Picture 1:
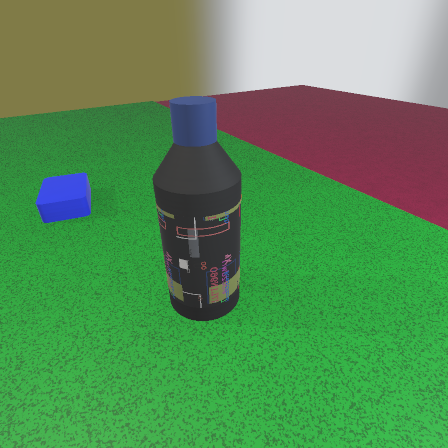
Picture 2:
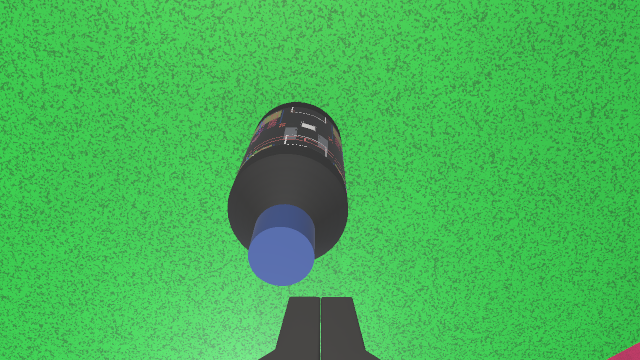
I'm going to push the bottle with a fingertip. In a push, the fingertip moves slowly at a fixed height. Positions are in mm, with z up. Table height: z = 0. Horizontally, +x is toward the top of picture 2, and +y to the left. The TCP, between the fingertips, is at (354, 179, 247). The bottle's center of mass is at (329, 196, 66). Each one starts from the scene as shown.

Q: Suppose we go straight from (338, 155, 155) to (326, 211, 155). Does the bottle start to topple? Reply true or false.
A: true

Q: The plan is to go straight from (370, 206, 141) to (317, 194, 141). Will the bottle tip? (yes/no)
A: yes

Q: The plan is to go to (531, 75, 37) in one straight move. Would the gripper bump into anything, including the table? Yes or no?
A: No
